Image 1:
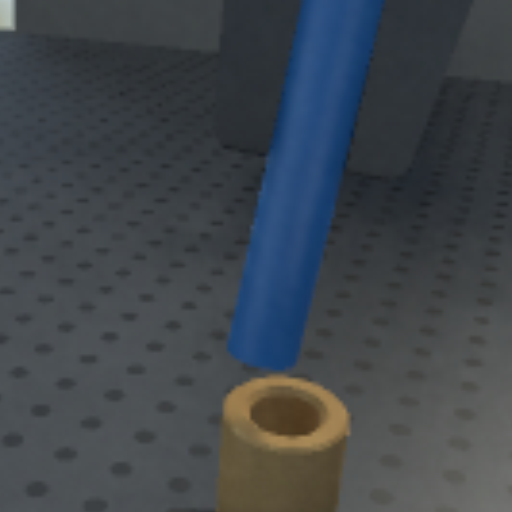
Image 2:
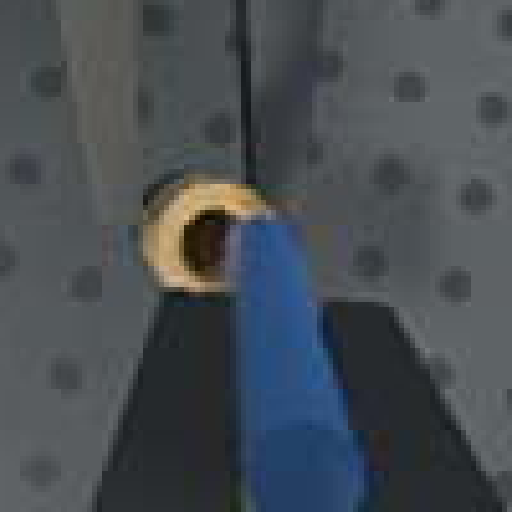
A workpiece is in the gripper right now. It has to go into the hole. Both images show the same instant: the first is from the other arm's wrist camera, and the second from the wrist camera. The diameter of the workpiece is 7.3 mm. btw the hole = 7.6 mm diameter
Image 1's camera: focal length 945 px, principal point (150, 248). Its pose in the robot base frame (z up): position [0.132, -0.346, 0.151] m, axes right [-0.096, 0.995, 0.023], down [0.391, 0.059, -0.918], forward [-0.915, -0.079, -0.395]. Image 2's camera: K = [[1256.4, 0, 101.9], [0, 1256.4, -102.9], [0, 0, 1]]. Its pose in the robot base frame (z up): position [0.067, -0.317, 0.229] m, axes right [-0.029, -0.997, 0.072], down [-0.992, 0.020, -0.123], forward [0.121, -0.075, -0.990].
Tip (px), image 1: (261, 354)
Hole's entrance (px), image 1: (285, 410)
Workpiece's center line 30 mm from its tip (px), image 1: (328, 64)
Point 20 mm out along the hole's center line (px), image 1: (302, 241)
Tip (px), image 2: (259, 252)
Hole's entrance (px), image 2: (218, 244)
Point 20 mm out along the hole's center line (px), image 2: (254, 265)
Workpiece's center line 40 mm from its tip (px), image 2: (293, 429)
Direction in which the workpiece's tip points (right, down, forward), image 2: [0.07, -0.02, 1.00]
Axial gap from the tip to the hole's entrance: 7 mm
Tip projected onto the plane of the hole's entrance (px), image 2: (246, 246)
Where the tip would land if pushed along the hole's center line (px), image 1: (257, 406)
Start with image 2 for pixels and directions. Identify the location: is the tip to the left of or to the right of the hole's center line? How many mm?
Right, 3 mm
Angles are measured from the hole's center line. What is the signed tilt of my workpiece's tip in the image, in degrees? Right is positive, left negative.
8°
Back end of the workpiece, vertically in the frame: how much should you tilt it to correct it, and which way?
11°, up
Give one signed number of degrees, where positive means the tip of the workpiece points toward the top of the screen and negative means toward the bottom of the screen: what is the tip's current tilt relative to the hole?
11
